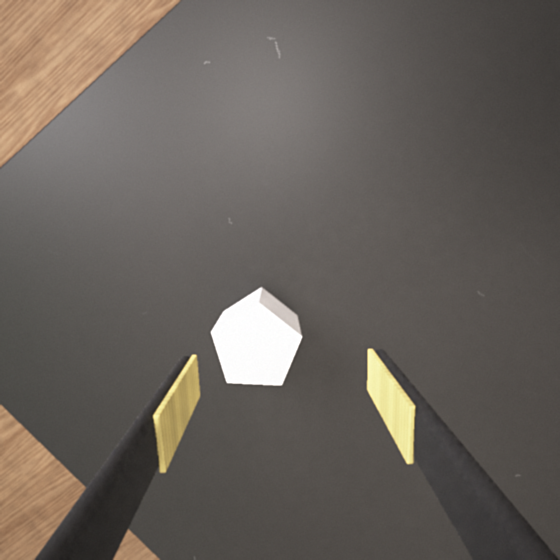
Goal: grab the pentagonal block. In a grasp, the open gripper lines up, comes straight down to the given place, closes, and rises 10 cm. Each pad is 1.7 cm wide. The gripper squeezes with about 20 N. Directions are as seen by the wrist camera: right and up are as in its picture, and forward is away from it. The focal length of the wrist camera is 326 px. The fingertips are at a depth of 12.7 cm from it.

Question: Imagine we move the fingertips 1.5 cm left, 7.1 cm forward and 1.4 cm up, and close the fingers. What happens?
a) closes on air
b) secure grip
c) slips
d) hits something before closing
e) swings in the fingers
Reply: b

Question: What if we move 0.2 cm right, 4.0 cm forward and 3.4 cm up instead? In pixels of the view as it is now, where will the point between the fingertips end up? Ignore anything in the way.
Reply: (285, 284)

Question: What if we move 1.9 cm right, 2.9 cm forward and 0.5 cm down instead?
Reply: (323, 365)
